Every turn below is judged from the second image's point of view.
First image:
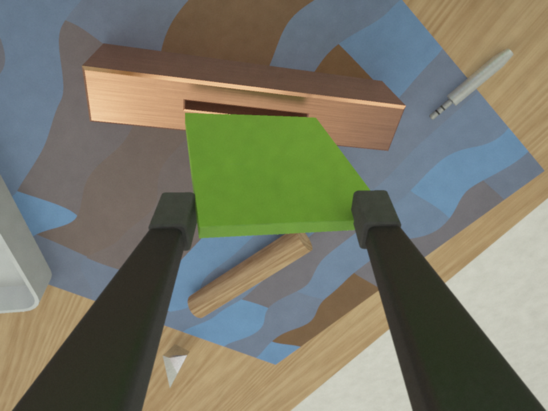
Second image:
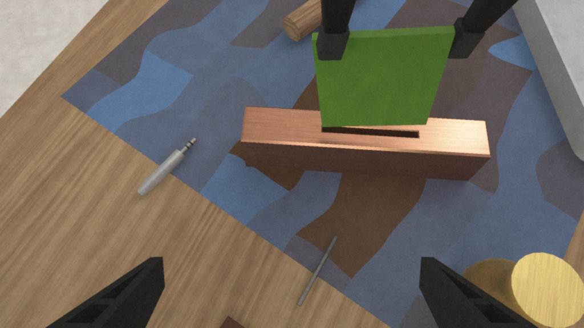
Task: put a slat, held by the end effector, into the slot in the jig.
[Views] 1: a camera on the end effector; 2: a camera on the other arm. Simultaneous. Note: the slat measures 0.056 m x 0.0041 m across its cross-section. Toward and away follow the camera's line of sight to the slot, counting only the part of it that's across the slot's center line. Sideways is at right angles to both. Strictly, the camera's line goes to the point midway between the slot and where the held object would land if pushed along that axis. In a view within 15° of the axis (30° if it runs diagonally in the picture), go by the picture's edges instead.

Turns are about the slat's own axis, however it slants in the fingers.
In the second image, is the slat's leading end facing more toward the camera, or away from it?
away

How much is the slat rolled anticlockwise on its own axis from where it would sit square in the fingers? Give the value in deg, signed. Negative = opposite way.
-9
